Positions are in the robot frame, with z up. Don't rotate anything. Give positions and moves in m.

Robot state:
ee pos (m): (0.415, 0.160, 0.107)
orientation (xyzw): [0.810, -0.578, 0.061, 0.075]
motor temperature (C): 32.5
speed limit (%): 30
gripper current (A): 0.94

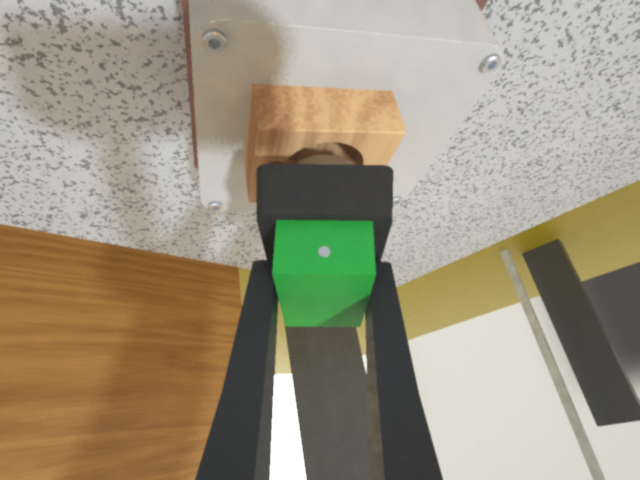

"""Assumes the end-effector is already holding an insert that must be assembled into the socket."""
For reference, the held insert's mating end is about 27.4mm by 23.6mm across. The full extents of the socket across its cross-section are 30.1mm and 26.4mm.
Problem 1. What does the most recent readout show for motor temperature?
32.5 C
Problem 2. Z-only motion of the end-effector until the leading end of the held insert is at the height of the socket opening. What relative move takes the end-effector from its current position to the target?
(0.000, 0.000, -0.004)
